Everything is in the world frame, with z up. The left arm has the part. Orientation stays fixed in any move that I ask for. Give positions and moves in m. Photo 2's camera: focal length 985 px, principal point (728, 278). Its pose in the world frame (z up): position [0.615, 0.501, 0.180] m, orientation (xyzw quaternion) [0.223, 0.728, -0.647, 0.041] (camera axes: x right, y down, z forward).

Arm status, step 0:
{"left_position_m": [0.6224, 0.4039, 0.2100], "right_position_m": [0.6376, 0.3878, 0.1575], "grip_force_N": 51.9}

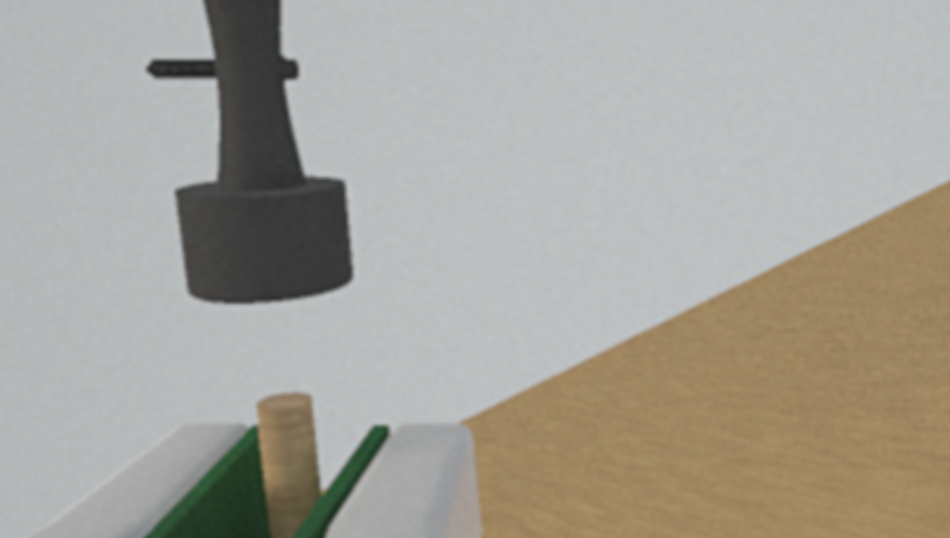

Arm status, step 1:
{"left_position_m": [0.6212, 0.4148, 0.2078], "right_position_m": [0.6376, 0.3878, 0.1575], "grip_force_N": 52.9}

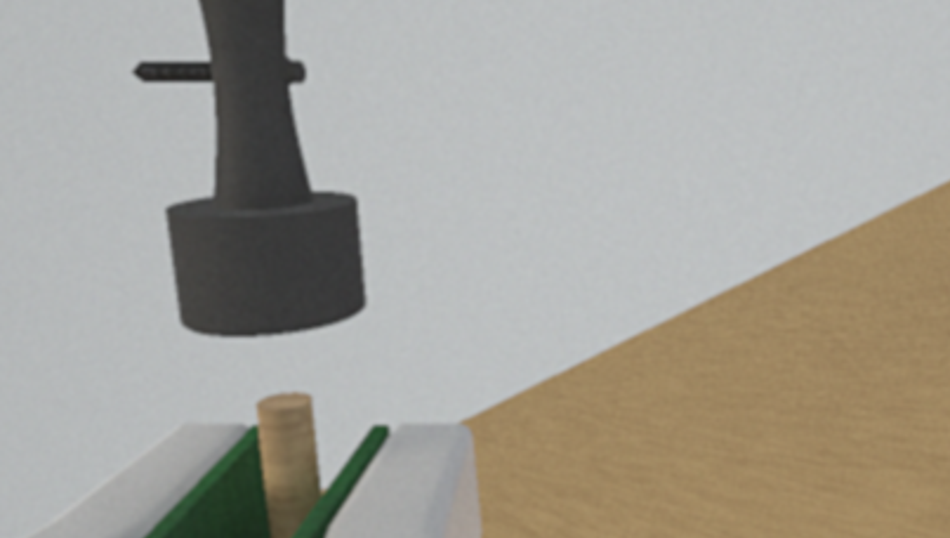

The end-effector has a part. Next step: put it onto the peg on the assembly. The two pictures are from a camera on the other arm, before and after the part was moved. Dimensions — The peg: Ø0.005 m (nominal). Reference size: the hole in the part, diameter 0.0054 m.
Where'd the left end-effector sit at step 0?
[0.6224, 0.4039, 0.2100]
